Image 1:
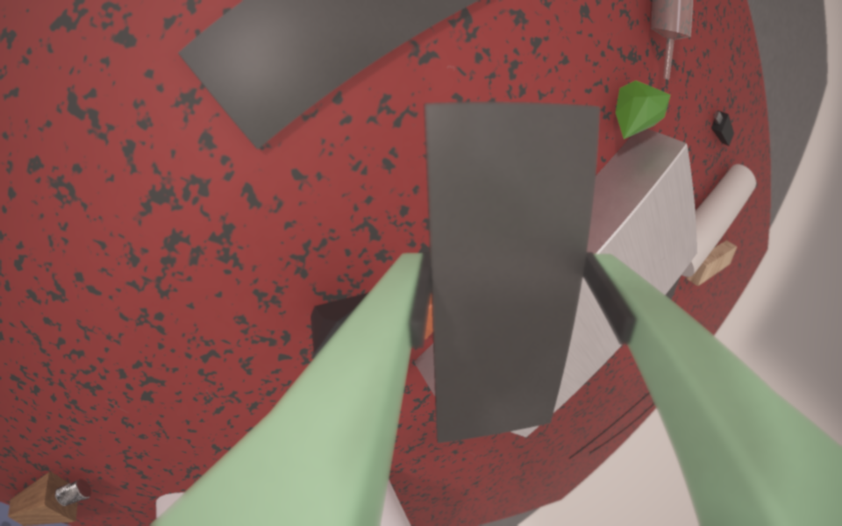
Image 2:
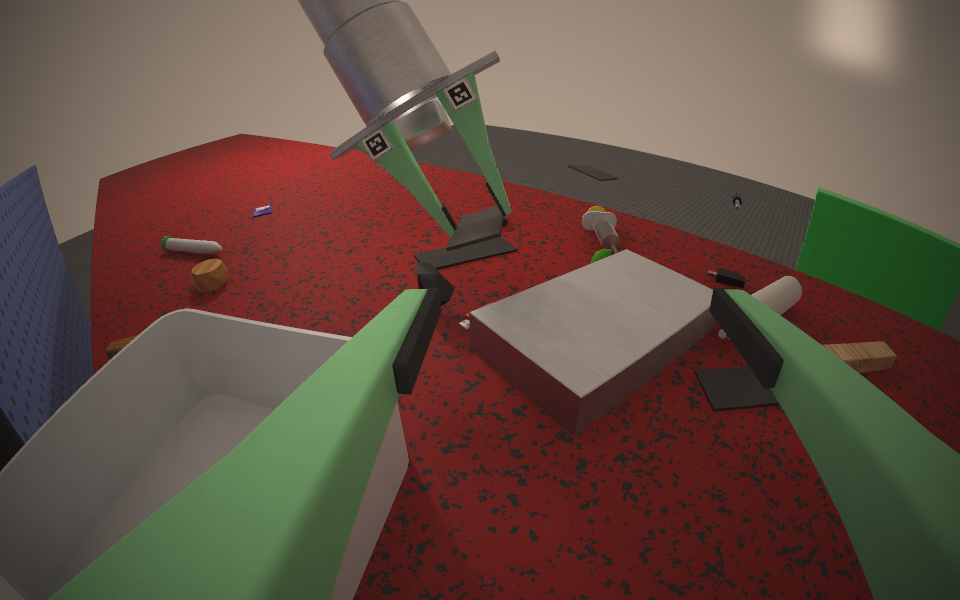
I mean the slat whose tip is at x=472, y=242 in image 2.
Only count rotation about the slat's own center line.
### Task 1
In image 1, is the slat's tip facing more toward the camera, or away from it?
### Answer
Away
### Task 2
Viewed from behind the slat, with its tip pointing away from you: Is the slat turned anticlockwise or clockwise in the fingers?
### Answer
Anticlockwise
